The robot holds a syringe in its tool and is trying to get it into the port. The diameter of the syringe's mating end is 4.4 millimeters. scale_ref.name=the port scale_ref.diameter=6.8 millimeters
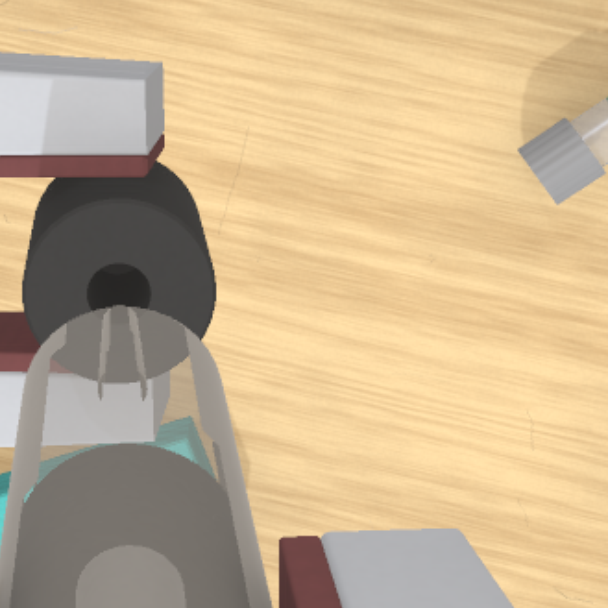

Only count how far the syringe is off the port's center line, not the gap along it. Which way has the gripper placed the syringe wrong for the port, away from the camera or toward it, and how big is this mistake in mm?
Away from the camera, 0.7 mm.
